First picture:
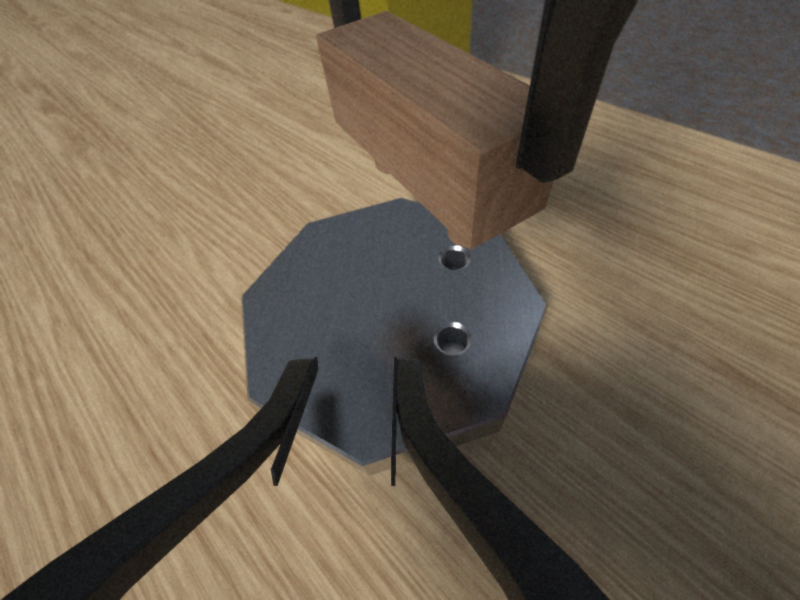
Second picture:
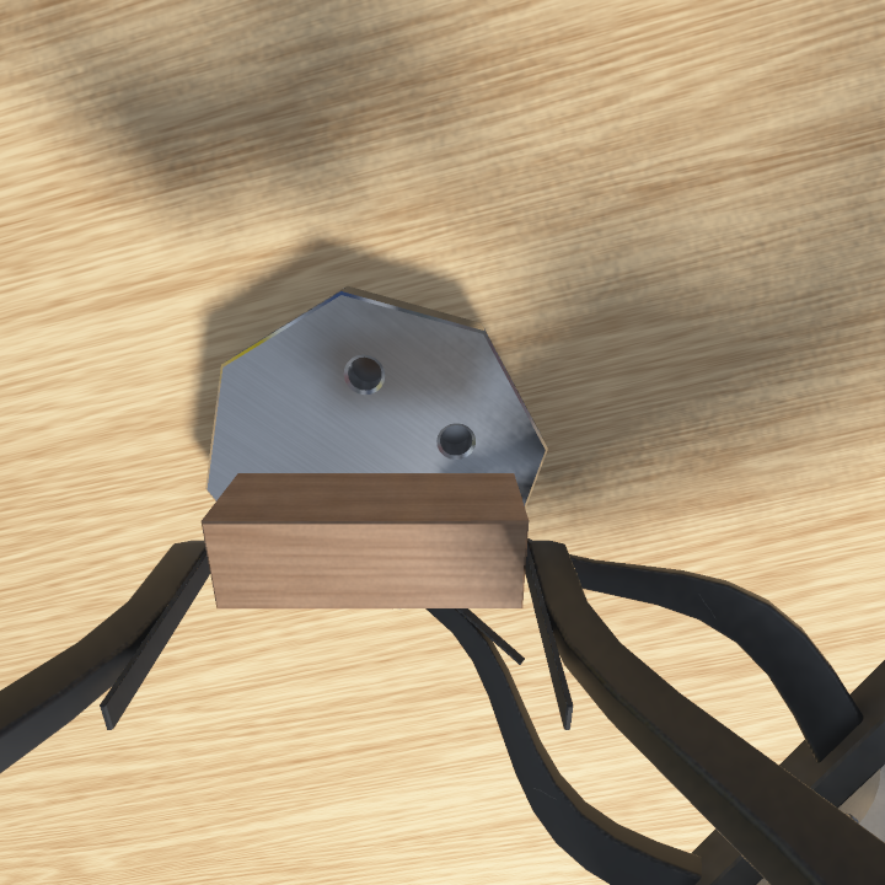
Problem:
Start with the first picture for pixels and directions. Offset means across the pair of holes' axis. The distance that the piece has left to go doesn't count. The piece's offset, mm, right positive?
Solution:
-8 mm
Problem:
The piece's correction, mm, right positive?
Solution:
8 mm
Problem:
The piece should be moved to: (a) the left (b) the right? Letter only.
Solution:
b
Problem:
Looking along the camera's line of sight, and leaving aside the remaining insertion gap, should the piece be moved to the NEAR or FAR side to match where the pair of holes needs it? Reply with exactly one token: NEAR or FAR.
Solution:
NEAR
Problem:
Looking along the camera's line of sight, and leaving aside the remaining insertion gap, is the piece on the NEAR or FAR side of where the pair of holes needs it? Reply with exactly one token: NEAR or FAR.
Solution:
FAR
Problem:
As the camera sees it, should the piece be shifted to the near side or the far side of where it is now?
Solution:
the near side
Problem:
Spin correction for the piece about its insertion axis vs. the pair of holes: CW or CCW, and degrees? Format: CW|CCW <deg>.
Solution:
CW 38
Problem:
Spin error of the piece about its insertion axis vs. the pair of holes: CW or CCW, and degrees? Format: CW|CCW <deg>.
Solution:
CCW 38
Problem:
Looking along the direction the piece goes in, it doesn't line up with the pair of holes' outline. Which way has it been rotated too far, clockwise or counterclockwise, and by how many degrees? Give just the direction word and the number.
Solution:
counterclockwise 38
